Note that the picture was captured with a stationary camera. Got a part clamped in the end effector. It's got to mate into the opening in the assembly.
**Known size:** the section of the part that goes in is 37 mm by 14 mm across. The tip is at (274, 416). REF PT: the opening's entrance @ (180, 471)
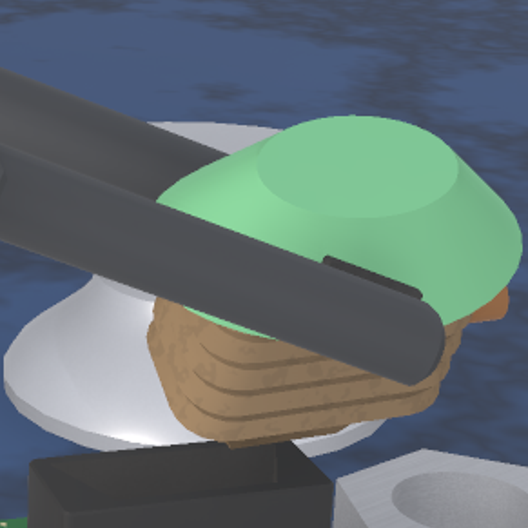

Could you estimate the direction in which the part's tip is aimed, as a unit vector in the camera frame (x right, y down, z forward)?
[-0.13, 0.68, 0.72]
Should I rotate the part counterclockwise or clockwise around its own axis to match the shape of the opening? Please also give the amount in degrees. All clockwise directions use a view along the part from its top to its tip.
0°
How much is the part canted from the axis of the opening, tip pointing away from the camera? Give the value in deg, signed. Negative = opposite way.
29
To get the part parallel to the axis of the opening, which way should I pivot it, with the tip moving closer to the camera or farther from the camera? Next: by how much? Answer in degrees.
29° closer
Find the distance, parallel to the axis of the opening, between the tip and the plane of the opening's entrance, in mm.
4.8 mm
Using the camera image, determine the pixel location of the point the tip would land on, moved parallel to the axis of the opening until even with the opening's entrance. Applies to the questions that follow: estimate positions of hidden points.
(272, 444)
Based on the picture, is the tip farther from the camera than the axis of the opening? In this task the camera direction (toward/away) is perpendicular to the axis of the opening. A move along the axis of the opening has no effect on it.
yes
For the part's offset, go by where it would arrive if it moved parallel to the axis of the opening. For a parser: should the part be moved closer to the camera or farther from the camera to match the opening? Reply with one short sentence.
It should be moved closer to the camera.
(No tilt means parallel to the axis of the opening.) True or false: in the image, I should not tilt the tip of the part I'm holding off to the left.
True
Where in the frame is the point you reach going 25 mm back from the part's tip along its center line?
(307, 316)
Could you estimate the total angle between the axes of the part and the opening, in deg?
30
